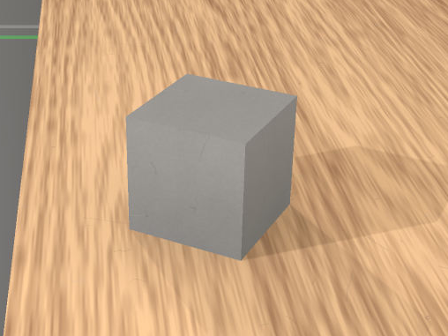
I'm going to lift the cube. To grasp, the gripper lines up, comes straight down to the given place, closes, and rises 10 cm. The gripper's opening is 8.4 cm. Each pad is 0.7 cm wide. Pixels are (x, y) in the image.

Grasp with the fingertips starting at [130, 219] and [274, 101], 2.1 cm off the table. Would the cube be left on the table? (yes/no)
no
